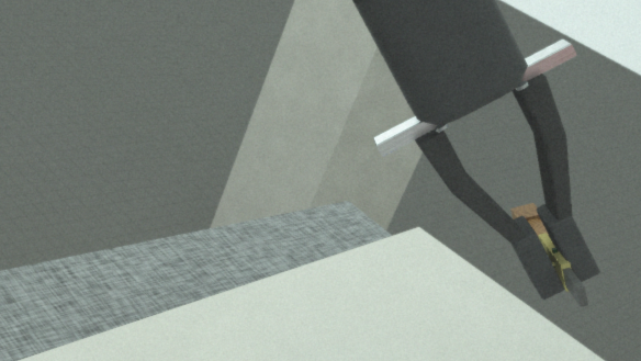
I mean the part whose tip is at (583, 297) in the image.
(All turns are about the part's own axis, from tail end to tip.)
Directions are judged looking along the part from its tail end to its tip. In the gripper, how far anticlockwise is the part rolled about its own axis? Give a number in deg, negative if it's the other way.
13.9

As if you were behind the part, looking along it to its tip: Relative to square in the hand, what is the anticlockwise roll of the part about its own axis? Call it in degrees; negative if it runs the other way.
13.9
